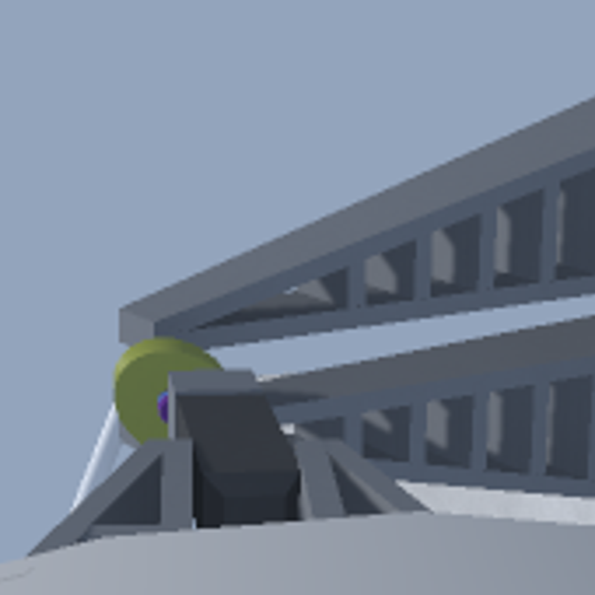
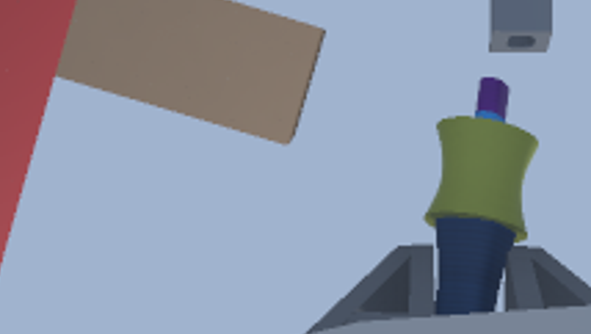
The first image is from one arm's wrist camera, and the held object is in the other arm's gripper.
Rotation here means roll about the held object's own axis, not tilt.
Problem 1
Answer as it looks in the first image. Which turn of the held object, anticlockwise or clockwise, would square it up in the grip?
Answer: anticlockwise
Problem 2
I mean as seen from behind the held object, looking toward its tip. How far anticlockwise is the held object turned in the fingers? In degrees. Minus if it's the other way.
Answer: 27
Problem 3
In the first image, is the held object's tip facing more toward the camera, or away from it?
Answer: toward
